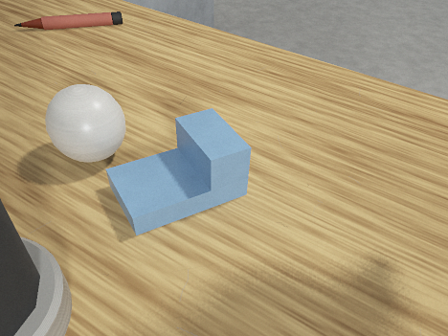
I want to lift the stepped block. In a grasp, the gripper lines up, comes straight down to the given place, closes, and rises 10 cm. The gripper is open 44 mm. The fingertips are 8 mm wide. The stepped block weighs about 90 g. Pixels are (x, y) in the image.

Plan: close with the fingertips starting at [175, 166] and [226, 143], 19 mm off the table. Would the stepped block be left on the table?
No
